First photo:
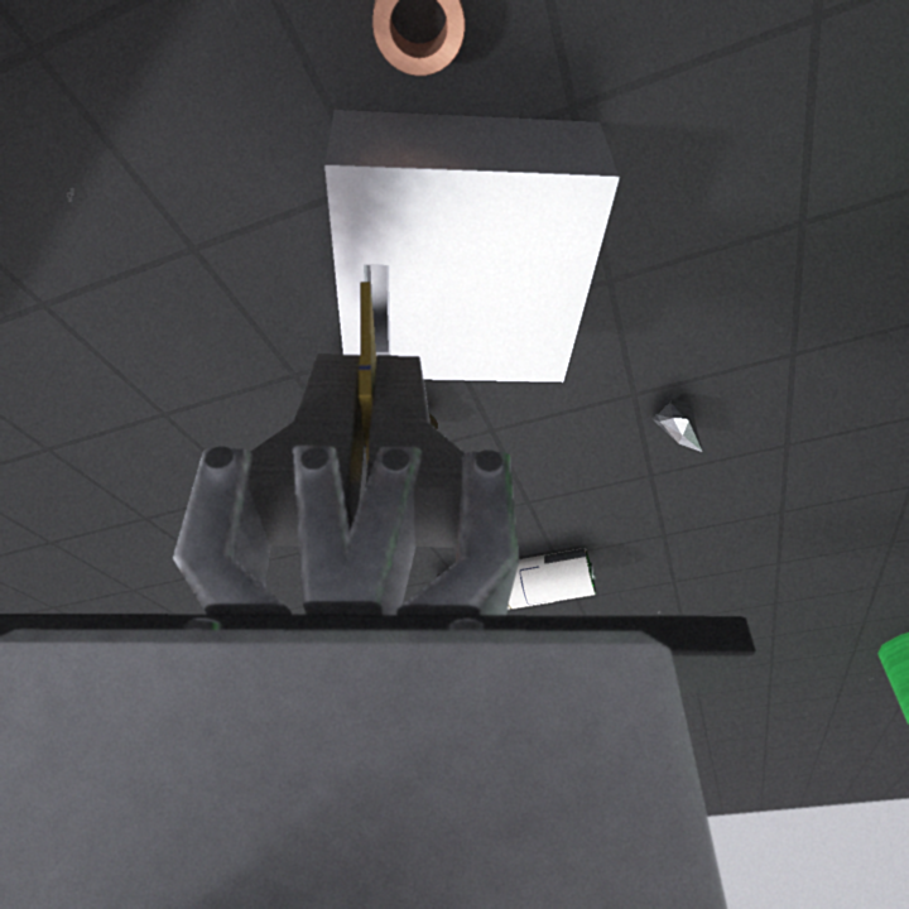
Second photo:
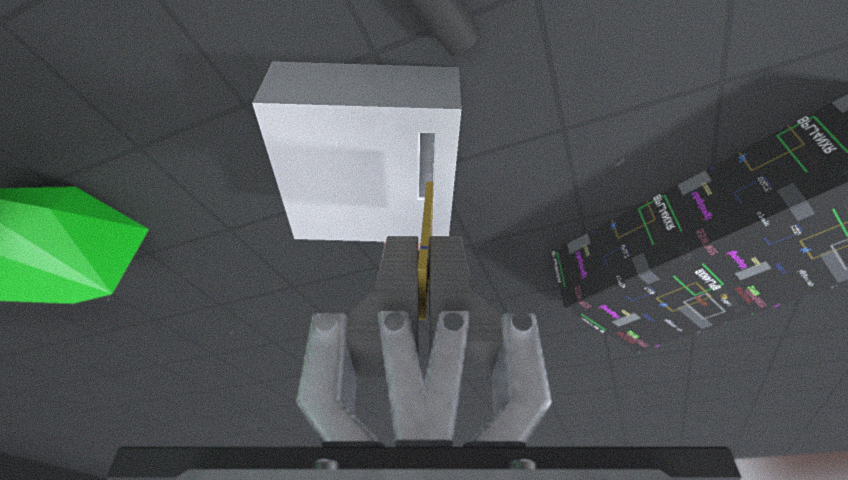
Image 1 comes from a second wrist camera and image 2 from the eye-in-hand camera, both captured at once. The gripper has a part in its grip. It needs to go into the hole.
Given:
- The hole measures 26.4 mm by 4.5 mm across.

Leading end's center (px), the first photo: x=369, y=325
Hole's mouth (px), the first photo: x=378, y=313
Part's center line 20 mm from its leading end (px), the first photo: x=369, y=392
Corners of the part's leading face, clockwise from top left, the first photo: x=360, y=280, x=370, y=280, x=376, y=364, x=367, y=365
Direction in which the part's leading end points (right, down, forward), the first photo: [-0.08, -0.79, 0.61]
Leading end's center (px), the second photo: x=429, y=210
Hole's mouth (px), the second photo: x=426, y=168
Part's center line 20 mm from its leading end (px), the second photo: x=425, y=261
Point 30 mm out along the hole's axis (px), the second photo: x=424, y=241
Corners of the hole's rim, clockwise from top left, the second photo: x=419, y=134, x=435, y=134, x=431, y=199, x=418, y=198
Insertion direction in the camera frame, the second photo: [0.02, -0.76, 0.65]
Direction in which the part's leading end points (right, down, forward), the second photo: [0.07, -0.76, 0.65]
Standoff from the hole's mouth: 11.8 mm
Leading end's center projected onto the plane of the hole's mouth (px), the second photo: x=429, y=184
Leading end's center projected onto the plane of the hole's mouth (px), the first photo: x=371, y=291

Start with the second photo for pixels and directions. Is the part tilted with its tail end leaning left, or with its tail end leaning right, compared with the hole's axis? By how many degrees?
3 degrees left

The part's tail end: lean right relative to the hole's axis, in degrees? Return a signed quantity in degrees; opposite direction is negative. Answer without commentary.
-3

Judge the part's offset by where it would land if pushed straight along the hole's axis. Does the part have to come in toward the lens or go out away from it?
in

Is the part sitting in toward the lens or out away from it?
out

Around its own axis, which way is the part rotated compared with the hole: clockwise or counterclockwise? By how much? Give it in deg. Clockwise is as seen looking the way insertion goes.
1 degree counterclockwise
